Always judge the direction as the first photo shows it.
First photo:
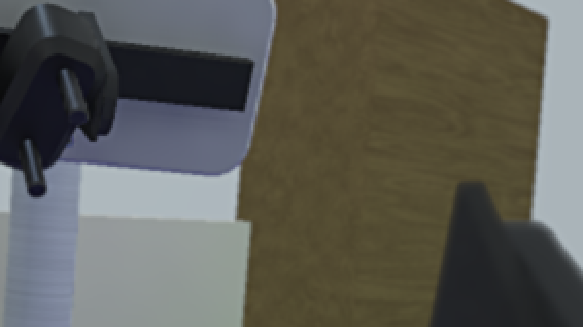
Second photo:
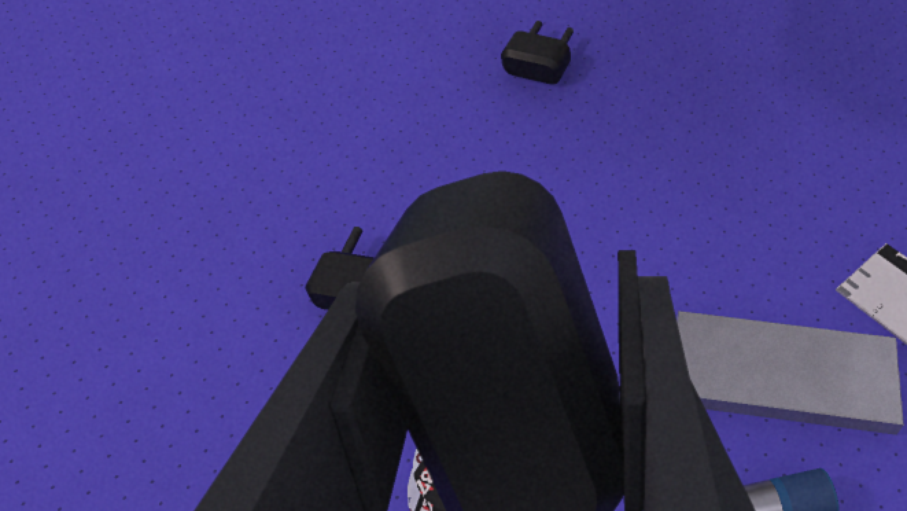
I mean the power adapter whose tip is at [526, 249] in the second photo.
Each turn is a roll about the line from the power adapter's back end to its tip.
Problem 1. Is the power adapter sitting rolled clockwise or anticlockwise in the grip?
clockwise
